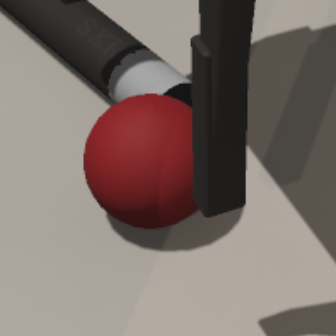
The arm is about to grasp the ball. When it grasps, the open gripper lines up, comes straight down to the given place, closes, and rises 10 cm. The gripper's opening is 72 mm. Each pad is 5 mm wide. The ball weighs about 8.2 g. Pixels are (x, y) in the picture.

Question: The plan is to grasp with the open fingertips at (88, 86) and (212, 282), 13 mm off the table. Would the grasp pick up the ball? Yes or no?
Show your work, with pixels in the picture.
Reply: Way in: clear.
The fingers overlap it by 17 mm from their tips.
Width at the pads: 29 mm
Once gripped, the pads press on it head-on.
Weight: about 8.2 g
Center of mass: (150, 161), 2 mm horizontally from the middle of where it's gripped
The pads can hold that.
Answer: Yes
